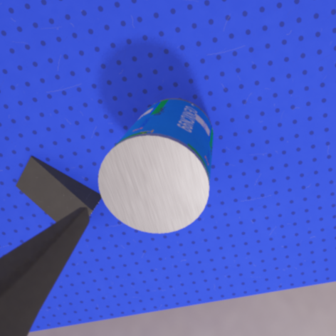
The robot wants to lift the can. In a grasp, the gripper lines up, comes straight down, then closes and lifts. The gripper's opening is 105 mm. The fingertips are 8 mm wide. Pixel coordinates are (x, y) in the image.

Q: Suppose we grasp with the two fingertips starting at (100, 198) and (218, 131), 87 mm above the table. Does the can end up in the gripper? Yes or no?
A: Yes
